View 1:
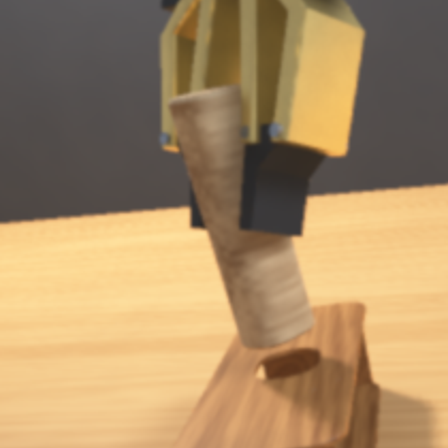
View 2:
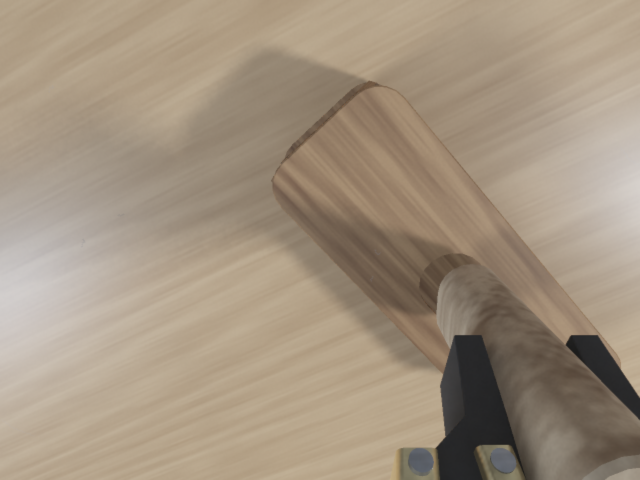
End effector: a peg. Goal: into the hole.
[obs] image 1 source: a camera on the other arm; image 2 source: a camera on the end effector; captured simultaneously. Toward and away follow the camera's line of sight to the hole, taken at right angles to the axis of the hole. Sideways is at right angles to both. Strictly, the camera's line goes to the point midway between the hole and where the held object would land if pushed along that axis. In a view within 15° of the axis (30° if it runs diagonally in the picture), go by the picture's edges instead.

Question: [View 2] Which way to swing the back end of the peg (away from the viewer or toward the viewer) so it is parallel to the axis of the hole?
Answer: away
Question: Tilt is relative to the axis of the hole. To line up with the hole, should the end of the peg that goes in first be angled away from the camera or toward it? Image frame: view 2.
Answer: toward
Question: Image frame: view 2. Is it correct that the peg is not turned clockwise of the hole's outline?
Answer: No
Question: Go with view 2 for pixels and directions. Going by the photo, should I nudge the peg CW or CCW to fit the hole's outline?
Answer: Nudge it 42° CCW.
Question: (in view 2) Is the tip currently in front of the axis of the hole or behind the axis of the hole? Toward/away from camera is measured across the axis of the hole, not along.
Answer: in front
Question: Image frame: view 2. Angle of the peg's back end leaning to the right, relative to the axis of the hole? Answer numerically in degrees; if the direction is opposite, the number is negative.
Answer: 3
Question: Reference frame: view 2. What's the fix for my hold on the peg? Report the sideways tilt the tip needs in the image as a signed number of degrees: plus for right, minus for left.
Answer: 3°
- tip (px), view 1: (279, 335)
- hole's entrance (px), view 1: (288, 362)
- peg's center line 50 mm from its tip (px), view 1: (241, 202)
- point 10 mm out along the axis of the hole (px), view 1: (282, 337)
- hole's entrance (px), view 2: (459, 291)
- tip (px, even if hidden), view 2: (467, 302)
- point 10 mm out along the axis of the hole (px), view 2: (466, 304)
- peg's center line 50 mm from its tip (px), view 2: (531, 392)
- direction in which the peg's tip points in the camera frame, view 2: [0.00, -0.27, 0.96]
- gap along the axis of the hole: 11 mm
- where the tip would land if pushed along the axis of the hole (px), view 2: (459, 288)
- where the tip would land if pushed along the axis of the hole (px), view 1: (286, 364)
